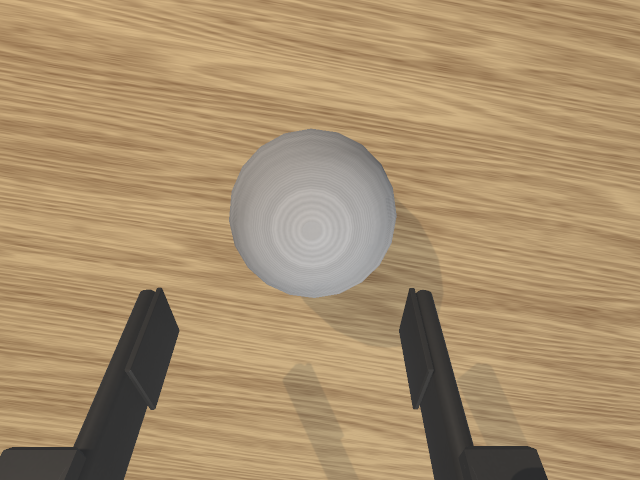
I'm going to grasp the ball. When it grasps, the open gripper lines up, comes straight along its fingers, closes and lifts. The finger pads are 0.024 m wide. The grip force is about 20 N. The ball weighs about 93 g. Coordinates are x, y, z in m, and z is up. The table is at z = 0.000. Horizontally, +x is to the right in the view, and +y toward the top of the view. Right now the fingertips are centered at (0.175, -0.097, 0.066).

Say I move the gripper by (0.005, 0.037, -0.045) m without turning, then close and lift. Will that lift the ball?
Yes
